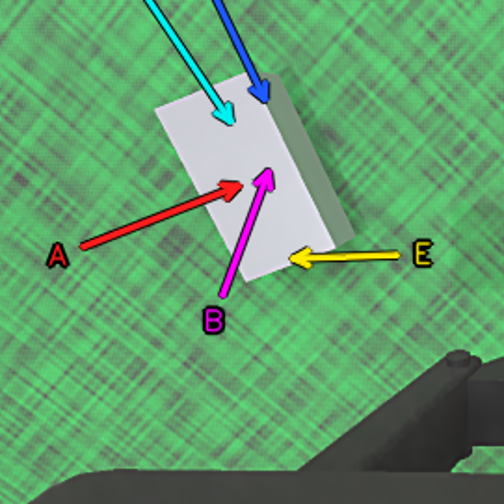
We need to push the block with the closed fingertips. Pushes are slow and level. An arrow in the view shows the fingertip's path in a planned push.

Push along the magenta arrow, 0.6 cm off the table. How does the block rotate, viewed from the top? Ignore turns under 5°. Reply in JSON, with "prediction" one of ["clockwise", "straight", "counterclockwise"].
{"prediction": "counterclockwise"}
